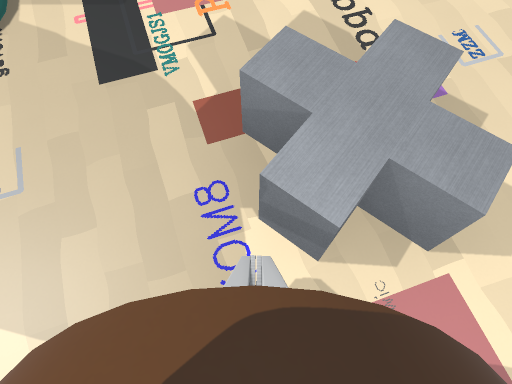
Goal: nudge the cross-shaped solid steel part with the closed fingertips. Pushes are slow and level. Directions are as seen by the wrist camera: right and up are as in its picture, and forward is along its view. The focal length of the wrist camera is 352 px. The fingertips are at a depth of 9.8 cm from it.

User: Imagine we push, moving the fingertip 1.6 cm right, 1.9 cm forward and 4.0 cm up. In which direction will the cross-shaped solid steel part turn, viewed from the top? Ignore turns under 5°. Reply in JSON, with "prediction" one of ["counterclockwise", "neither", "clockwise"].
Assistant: {"prediction": "clockwise"}

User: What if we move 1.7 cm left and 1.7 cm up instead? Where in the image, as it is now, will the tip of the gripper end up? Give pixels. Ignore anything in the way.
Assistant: (195, 207)
